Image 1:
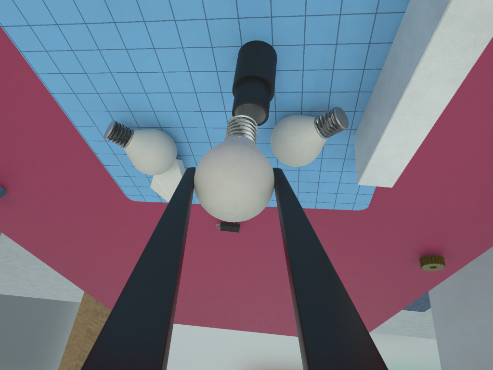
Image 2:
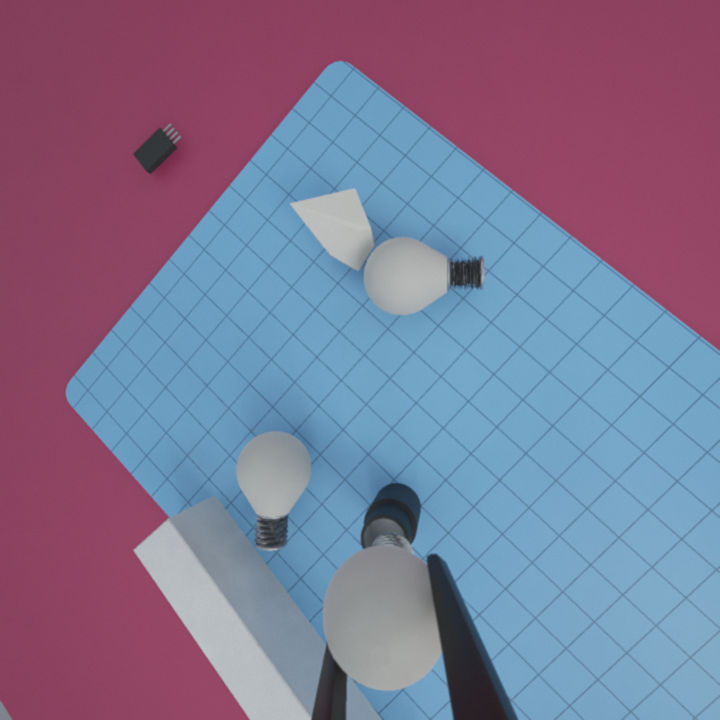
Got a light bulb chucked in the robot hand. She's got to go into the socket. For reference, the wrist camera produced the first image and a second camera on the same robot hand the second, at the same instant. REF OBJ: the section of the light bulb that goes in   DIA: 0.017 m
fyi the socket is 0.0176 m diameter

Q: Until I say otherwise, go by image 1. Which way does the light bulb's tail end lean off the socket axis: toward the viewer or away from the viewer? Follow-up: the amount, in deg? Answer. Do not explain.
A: toward, 6°

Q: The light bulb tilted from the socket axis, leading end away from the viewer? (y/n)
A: yes

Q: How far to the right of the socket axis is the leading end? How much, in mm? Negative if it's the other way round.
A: -3.3

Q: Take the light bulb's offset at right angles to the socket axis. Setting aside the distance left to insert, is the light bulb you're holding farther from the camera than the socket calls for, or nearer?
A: Nearer
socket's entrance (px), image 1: (250, 114)
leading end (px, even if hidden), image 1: (242, 125)
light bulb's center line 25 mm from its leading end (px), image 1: (237, 159)
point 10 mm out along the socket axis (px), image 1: (248, 128)
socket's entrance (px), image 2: (384, 539)
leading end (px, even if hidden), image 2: (391, 552)
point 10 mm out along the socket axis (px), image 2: (381, 548)
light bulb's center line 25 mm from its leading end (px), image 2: (387, 587)
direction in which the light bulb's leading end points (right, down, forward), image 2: [0.12, -0.04, 0.99]
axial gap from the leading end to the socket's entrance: 11.6 mm
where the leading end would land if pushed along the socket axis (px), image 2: (395, 541)
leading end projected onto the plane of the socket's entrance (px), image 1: (244, 110)

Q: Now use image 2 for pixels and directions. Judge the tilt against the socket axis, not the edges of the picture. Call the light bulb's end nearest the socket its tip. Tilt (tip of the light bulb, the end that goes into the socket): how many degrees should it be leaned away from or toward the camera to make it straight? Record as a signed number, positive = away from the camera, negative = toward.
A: 3°

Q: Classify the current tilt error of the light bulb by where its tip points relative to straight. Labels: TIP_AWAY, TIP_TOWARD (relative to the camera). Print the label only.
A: TIP_TOWARD
